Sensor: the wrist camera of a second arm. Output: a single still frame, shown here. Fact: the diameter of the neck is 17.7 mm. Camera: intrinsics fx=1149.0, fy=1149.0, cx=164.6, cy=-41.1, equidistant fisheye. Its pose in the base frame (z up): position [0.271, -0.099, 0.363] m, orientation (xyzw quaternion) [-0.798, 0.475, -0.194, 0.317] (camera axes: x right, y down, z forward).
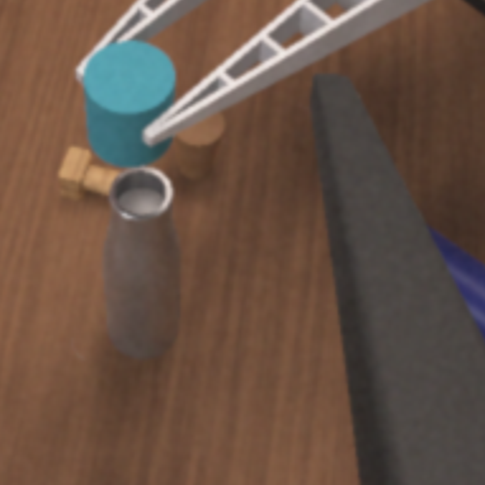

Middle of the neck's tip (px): (141, 192)
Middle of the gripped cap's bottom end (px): (130, 132)
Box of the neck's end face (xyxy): [109, 165, 172, 219]
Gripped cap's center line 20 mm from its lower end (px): (129, 86)
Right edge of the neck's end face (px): (172, 191)
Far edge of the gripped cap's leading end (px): (129, 98)
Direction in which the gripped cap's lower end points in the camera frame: [-0.01, 0.69, 0.72]
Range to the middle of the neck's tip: 32.3 cm
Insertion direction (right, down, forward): [-0.01, 0.69, 0.72]
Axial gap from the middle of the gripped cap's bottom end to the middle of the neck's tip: 2.5 cm
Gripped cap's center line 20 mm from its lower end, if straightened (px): (129, 86)
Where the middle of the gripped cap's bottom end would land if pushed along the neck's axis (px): (131, 183)
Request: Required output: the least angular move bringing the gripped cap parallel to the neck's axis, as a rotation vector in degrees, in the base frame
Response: [0, 0, 0]
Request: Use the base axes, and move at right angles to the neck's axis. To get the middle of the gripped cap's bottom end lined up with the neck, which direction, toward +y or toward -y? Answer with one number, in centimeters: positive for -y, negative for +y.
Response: 0.4
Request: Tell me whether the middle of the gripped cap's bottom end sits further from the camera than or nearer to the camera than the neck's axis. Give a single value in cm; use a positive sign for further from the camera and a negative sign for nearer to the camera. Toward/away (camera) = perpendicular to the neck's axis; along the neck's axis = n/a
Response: 0.3
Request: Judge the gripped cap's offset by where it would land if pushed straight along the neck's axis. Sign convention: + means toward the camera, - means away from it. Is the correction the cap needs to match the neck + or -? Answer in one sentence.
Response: The correction is +.
